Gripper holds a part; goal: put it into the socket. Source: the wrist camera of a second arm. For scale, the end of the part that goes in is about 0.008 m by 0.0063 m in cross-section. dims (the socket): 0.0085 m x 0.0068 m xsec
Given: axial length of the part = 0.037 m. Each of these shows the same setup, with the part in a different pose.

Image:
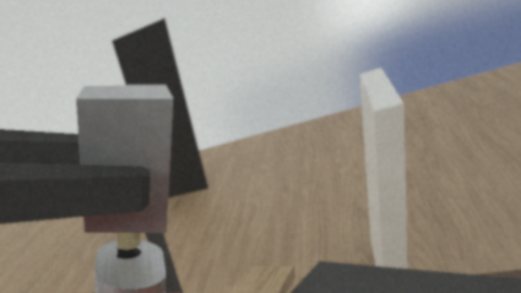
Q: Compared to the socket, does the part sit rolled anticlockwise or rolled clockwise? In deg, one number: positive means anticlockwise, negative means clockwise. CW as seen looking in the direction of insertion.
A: 0
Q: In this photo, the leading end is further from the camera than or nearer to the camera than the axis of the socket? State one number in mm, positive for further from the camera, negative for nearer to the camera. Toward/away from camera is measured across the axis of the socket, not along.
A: 0.0
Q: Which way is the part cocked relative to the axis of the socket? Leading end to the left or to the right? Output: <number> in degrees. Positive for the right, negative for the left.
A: 0
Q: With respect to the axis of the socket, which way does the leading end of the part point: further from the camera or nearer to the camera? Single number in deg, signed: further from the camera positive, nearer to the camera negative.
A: 0
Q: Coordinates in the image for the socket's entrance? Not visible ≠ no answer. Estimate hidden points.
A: (126, 252)
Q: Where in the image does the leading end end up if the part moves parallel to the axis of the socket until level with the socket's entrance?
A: (126, 252)

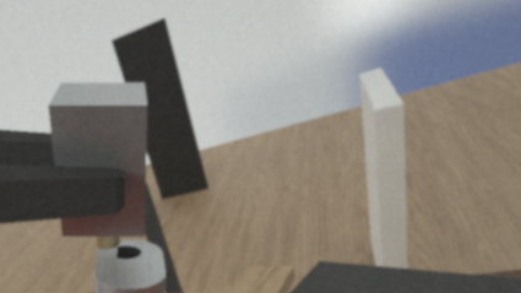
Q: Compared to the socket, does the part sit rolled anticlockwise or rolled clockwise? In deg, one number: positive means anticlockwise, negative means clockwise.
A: 0
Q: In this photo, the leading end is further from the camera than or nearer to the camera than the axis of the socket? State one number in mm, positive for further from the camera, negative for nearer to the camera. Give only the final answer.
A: 0.4
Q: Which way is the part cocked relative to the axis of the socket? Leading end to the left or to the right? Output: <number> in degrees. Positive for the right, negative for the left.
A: 0
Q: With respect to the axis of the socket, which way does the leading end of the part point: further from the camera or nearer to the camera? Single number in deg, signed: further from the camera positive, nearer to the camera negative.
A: 5
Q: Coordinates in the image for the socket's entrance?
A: (126, 252)
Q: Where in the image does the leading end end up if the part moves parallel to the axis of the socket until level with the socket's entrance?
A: (106, 251)

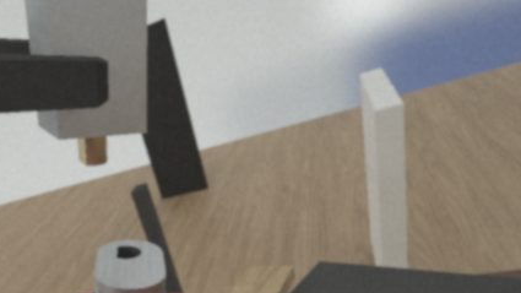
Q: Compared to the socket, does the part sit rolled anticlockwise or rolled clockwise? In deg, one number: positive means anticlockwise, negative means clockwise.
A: 21
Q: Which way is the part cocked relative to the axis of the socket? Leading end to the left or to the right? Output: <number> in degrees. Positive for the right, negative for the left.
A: 1
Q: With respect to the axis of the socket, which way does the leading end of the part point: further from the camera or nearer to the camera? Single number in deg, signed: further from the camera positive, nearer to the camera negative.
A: -3
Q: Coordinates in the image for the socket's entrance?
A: (126, 252)
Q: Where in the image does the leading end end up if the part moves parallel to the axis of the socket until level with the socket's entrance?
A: (95, 252)

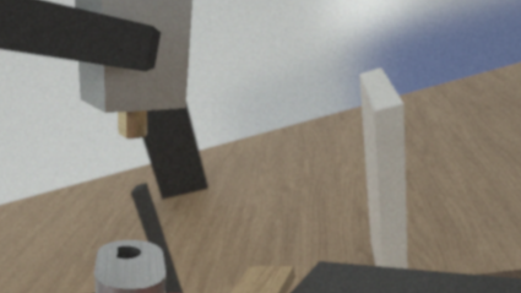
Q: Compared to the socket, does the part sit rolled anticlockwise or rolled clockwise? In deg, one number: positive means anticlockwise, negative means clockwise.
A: 20
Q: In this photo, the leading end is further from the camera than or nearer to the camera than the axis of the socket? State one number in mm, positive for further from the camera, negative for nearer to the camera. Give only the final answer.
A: 9.7
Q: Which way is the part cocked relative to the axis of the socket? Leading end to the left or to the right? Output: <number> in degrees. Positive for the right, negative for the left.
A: 0
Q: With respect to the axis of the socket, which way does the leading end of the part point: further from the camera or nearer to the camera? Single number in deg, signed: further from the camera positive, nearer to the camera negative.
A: 0
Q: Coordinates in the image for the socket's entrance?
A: (126, 252)
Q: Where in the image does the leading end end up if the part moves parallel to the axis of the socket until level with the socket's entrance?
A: (130, 237)

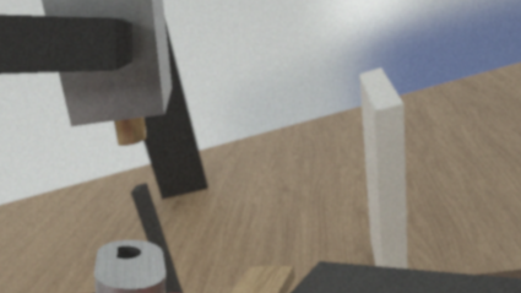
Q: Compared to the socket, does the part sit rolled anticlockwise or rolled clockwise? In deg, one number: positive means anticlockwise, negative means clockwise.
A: -8
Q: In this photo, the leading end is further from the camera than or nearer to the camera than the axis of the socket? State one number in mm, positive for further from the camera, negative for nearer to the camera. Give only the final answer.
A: -1.0
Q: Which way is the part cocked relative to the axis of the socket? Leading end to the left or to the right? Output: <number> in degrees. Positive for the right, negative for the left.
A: 9
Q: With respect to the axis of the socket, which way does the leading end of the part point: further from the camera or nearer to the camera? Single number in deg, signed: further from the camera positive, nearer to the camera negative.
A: 5
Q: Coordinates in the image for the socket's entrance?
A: (126, 252)
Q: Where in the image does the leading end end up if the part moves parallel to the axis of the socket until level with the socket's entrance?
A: (129, 253)

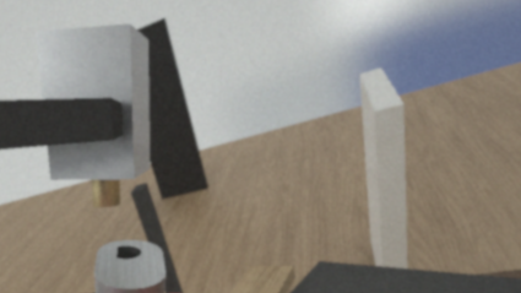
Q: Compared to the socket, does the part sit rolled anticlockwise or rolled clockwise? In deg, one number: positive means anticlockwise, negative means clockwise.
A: -12
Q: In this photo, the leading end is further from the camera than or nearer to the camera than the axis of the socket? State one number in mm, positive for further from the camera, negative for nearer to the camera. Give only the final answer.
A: -0.3
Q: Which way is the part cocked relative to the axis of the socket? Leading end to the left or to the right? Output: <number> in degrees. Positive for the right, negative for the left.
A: 1
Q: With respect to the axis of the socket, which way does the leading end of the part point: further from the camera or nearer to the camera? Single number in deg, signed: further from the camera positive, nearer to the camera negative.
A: -10
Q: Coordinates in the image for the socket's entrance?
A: (126, 252)
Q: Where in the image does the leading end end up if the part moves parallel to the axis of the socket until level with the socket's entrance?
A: (106, 252)

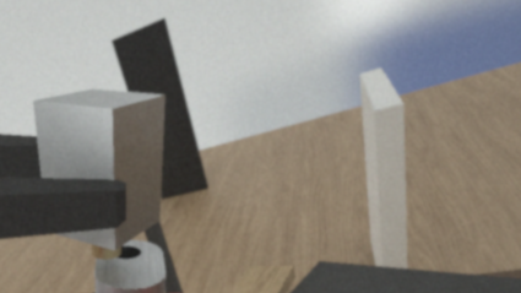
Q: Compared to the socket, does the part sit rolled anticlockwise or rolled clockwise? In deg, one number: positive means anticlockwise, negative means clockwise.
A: -32
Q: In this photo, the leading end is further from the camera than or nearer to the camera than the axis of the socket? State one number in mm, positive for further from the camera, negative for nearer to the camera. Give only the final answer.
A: -4.7
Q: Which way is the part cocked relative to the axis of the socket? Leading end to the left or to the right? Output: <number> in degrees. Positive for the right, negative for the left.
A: 0
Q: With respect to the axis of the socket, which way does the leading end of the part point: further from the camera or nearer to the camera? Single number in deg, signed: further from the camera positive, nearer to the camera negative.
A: 0
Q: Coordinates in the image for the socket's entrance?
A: (126, 252)
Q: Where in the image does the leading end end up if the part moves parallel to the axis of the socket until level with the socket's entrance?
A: (106, 260)

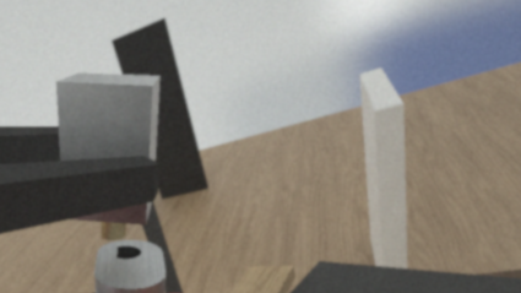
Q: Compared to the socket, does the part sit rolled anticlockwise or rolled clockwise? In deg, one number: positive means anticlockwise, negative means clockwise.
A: -7
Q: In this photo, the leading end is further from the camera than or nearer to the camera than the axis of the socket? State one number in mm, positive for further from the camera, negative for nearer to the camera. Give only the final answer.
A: 0.2
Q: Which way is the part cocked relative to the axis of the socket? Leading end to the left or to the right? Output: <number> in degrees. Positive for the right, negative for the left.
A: -2
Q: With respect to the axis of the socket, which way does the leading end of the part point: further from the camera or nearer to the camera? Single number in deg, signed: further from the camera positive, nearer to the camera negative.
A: -1
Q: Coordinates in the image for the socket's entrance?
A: (126, 252)
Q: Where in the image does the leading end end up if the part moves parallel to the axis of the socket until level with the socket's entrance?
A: (112, 252)
